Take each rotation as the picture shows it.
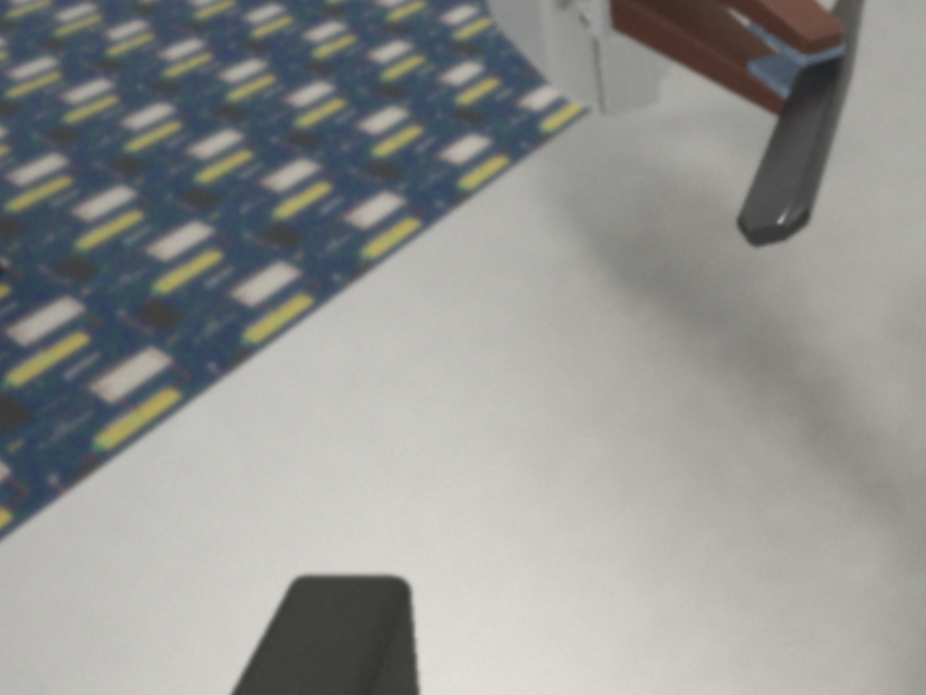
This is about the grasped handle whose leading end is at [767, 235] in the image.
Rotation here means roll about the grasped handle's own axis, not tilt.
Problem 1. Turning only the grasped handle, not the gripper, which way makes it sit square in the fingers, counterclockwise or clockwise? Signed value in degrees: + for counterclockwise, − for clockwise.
-24
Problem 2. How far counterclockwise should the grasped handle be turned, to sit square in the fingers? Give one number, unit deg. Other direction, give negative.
-24
